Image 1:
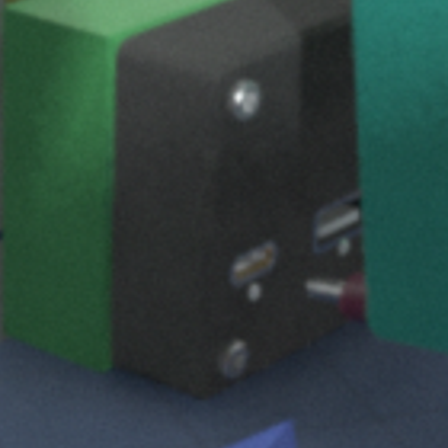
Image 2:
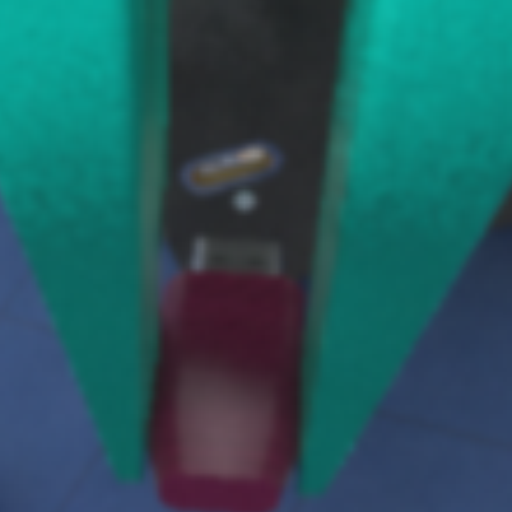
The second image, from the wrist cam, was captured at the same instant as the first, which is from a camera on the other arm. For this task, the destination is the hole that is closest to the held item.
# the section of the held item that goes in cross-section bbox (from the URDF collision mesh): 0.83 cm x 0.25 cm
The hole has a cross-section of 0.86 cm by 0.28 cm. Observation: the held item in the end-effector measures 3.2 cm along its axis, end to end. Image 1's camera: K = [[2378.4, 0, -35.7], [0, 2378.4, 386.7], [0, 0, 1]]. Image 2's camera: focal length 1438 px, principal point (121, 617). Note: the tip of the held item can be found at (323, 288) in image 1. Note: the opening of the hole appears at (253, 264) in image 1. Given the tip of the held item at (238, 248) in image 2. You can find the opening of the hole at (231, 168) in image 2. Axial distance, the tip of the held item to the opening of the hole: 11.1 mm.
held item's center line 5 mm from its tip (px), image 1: (354, 295)
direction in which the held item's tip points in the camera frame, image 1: [-0.71, -0.20, 0.67]
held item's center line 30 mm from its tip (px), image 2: (220, 475)
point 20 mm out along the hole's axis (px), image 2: (230, 315)
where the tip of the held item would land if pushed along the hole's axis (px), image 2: (238, 169)
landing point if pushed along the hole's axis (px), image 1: (256, 265)
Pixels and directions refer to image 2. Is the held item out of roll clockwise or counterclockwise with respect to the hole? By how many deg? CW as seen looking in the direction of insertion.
clockwise, 22°
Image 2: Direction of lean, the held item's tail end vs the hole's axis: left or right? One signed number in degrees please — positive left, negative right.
3
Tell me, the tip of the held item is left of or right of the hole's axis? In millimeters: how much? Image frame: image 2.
right, 0.8 mm
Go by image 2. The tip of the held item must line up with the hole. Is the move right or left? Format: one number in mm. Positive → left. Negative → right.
0.8
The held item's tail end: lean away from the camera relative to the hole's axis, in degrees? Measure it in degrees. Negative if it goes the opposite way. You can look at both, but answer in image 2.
-6
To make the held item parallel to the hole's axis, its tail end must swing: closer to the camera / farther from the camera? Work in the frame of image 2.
farther
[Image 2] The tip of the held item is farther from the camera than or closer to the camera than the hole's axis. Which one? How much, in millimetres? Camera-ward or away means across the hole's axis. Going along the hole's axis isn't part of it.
farther, 0.2 mm
